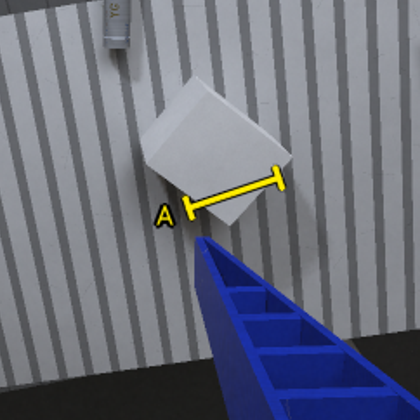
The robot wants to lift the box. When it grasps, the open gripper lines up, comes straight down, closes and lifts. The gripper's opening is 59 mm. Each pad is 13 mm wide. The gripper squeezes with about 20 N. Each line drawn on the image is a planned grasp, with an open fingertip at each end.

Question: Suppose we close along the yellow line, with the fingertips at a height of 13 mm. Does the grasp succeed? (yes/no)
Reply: no
